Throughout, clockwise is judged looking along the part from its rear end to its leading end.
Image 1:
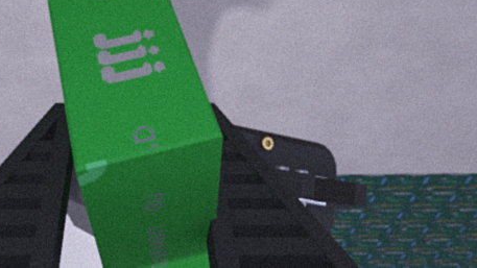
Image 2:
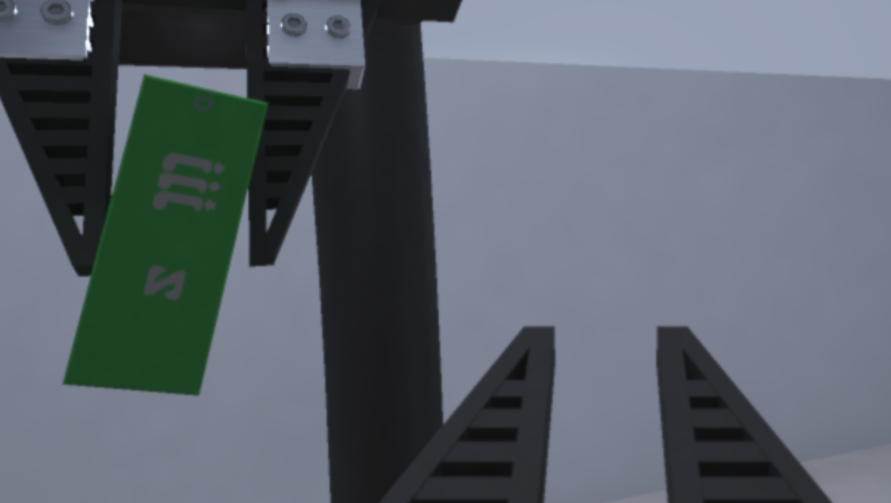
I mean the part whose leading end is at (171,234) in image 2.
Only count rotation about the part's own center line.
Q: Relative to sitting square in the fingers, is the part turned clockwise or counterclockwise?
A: counterclockwise

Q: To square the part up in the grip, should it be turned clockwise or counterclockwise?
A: clockwise

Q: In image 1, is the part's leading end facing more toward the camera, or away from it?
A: away
